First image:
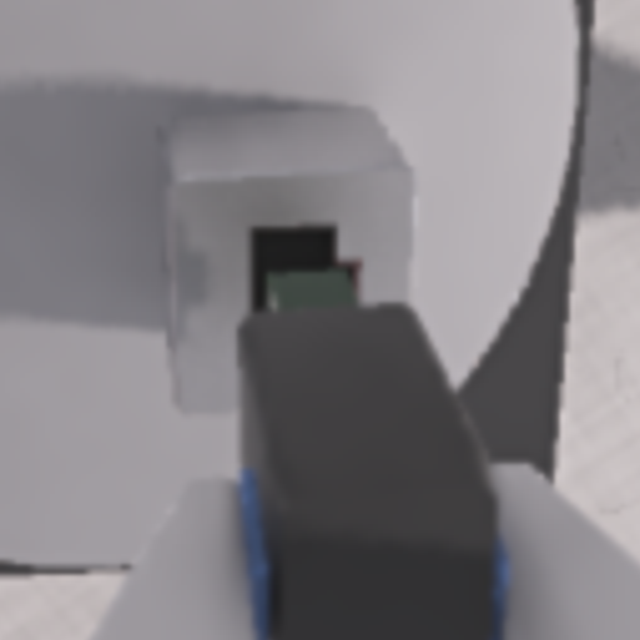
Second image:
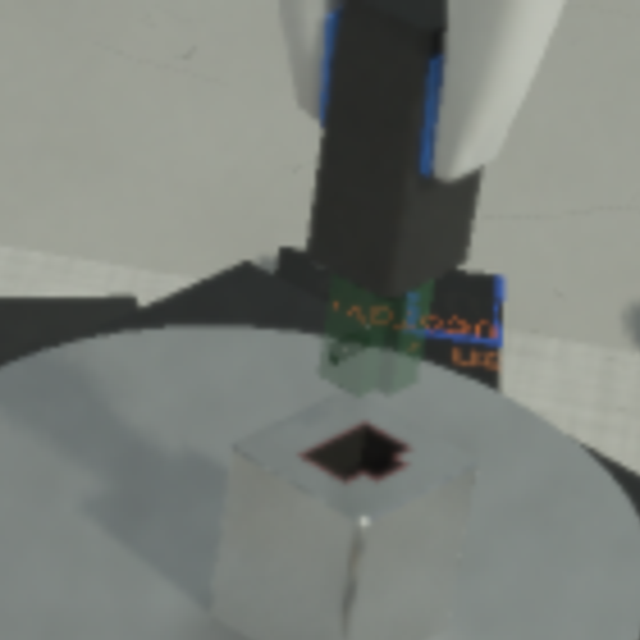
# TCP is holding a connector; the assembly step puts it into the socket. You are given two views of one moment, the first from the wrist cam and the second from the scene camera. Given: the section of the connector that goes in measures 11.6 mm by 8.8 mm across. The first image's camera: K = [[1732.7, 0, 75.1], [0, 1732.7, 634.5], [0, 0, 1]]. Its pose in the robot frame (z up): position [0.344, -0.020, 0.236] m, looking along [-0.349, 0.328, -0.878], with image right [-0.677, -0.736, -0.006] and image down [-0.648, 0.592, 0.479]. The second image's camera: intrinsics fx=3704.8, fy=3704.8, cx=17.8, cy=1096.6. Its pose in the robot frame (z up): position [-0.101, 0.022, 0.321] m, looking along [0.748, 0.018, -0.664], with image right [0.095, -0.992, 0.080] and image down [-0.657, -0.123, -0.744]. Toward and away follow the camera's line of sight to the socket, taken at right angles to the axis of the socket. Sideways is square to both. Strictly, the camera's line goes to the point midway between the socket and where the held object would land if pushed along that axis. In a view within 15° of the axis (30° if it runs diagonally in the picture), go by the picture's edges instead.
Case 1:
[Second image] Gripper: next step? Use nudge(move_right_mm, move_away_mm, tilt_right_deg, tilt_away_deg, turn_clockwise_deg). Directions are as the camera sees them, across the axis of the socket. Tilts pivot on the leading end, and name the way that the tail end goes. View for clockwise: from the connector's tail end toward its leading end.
nudge(0.0, 0.1, 1, 0, 1)
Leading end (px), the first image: (307, 336)
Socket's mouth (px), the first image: (292, 295)
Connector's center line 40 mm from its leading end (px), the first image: (370, 538)
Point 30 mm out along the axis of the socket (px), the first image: (333, 416)
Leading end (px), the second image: (368, 372)
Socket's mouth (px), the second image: (355, 452)
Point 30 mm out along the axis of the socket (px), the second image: (391, 233)
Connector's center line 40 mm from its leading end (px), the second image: (415, 64)
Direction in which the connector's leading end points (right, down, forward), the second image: [-0.07, 0.75, 0.66]
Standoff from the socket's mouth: 11.3 mm
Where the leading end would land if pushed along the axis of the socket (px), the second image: (355, 452)
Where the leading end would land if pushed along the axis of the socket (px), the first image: (293, 296)
